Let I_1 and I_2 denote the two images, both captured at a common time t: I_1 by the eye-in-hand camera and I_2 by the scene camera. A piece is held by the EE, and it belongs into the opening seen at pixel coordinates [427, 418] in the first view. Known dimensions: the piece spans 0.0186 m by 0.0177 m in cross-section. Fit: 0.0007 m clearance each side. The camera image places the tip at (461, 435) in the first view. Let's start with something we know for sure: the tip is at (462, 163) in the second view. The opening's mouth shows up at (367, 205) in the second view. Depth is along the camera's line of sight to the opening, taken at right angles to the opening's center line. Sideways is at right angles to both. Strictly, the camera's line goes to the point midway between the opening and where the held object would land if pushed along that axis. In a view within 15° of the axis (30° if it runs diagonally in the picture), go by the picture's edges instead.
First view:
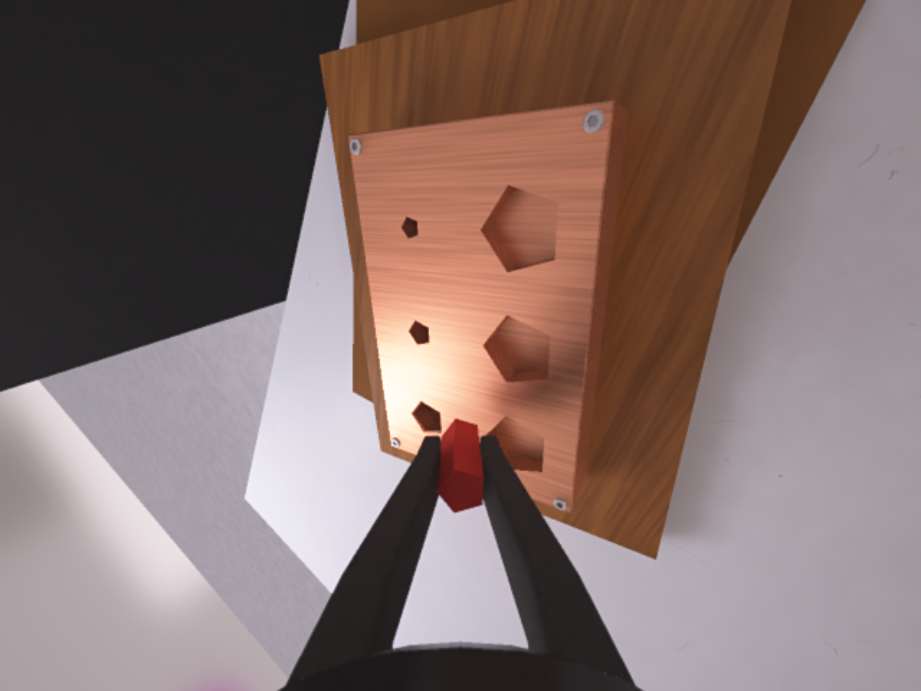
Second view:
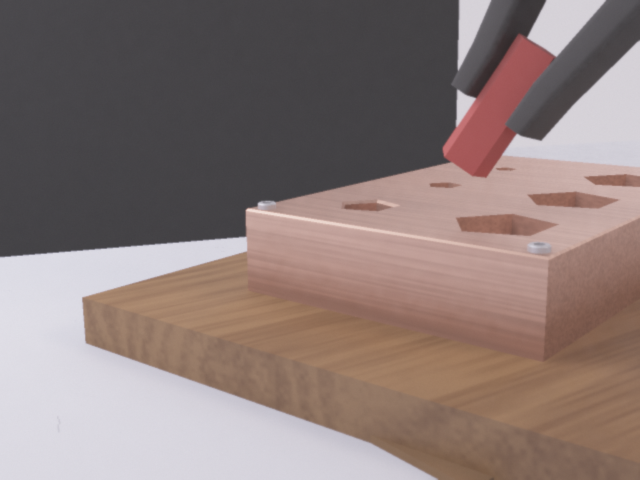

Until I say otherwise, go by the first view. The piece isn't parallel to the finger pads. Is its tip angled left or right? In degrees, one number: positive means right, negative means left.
0

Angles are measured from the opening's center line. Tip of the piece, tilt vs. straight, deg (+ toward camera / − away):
-29°

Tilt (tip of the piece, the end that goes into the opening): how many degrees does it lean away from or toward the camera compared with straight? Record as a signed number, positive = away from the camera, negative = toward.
29°

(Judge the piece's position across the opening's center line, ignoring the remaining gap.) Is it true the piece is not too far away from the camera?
Yes

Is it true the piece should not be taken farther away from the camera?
No
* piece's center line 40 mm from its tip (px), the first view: (461, 481)
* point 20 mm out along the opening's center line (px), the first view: (406, 437)
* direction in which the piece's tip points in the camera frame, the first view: [0.00, -0.22, 0.98]
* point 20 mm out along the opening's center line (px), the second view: (367, 151)
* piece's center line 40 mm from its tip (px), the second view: (529, 65)
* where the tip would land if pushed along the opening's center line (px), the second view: (461, 211)
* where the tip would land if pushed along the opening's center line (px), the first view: (477, 418)

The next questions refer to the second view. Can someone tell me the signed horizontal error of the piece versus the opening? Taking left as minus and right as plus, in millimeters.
+33.6 mm

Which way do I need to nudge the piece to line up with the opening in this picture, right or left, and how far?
Left, 33.6 mm
